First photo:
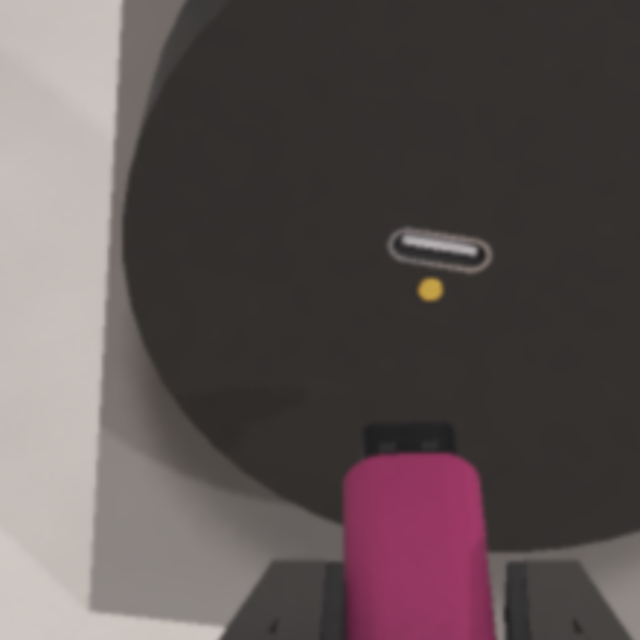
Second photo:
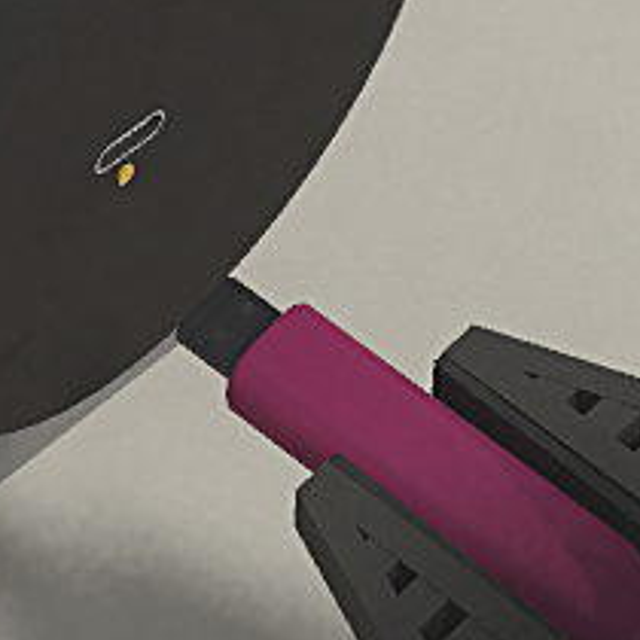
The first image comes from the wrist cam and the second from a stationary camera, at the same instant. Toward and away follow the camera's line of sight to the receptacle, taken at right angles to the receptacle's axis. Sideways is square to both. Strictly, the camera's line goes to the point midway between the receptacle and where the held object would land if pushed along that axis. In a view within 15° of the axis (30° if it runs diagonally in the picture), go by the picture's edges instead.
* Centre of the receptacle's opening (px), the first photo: [439, 250]
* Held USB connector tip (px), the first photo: [407, 431]
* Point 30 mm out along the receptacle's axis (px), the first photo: [451, 482]
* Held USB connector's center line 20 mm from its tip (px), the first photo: [418, 604]
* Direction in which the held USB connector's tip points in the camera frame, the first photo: [-0.05, -0.71, 0.70]
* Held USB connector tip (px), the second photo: [203, 307]
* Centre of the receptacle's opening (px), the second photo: [129, 141]
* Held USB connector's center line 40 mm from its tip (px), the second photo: [568, 581]
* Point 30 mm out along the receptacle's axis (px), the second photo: [391, 340]
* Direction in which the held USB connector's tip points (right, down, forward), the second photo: [-0.72, -0.49, 0.49]
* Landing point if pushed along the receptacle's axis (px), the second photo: [106, 231]
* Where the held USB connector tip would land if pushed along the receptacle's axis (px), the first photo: [406, 349]
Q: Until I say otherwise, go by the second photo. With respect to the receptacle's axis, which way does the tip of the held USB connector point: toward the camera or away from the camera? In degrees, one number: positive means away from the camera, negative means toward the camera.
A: -2
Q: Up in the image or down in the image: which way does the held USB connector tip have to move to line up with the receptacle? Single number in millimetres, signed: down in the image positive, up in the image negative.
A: -7.7
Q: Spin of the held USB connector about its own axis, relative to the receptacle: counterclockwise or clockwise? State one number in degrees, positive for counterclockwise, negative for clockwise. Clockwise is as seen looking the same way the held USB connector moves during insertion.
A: 12
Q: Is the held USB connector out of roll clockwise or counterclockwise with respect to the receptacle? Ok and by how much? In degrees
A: Counterclockwise, 12 deg
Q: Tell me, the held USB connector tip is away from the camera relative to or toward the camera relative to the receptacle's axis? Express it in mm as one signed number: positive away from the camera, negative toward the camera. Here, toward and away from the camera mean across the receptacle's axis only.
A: 8.5
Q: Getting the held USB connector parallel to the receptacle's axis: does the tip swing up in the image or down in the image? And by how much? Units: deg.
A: Up, 1 deg
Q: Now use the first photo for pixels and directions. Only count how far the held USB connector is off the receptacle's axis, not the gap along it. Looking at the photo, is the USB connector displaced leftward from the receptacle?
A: Yes
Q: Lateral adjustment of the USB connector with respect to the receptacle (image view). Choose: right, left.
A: Right
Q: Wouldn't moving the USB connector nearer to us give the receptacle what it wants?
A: Yes
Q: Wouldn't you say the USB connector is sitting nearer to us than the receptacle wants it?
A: No
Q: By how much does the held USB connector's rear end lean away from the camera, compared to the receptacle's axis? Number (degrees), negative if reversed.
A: 2
